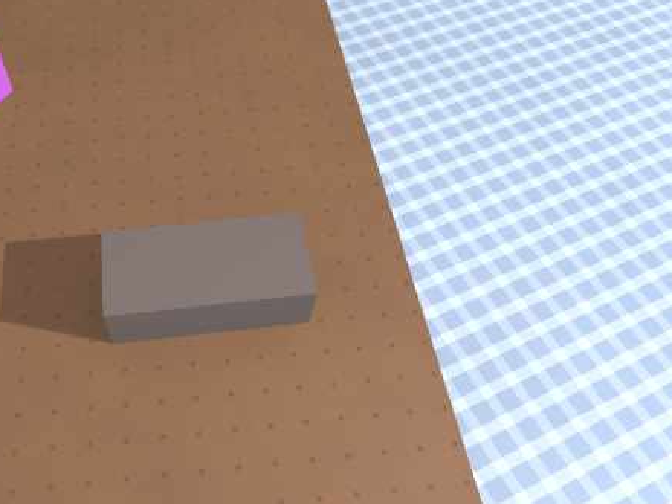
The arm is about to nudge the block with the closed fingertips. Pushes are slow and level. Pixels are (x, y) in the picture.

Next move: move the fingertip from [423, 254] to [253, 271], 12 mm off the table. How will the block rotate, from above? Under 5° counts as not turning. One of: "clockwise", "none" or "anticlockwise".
none
